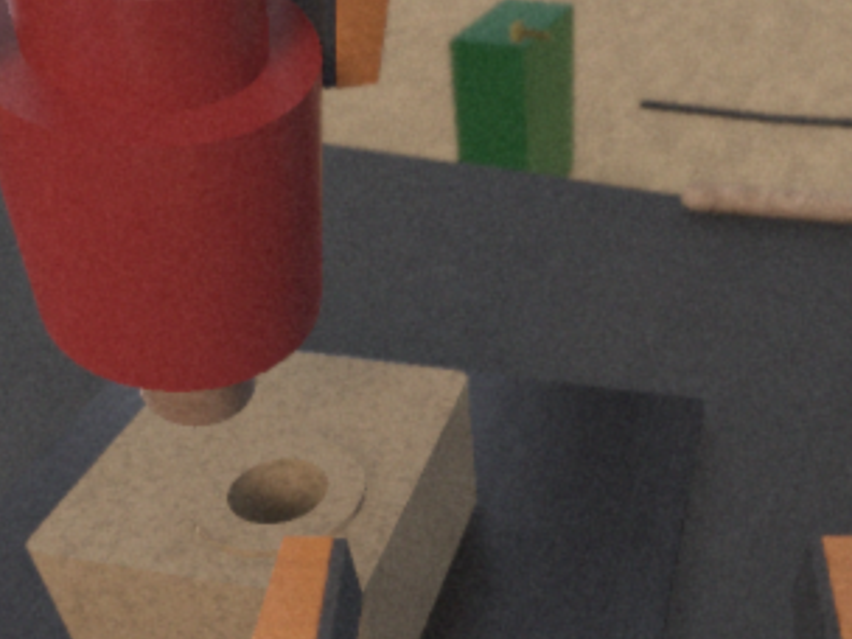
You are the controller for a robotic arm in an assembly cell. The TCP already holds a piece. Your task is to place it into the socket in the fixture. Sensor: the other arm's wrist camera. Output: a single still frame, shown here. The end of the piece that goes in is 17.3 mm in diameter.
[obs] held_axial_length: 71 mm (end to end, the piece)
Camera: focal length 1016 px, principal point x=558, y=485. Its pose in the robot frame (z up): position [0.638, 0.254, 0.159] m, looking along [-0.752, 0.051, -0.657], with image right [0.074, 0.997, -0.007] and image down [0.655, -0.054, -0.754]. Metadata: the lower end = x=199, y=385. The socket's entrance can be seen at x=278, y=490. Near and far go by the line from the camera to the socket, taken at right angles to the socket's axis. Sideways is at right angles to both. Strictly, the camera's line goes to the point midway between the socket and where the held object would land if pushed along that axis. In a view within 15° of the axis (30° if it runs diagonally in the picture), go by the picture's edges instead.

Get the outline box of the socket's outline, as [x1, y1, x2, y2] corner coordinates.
[227, 458, 328, 524]
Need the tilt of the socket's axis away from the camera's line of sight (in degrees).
51
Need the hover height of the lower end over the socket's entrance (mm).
25.1
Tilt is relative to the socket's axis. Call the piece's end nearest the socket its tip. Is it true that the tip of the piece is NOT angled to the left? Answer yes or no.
no
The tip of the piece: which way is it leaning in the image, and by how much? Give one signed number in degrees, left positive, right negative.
5°
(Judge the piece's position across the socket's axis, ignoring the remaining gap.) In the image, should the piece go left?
No
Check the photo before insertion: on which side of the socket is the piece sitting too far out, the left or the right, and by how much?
The left, 7.8 mm
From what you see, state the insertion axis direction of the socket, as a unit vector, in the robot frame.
[0.00, 0.00, -1.00]
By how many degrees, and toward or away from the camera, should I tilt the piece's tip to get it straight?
16 degrees, toward the camera.
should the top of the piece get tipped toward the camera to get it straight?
no
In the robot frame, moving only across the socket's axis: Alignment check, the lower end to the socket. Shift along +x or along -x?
-x
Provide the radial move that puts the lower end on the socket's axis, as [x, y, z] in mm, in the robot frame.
[-3.0, 7.3, 0.0]
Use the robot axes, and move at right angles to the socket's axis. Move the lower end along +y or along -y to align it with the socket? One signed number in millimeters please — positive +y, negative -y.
7.3
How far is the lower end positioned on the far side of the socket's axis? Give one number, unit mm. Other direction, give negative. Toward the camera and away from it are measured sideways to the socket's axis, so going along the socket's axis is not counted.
-0.7
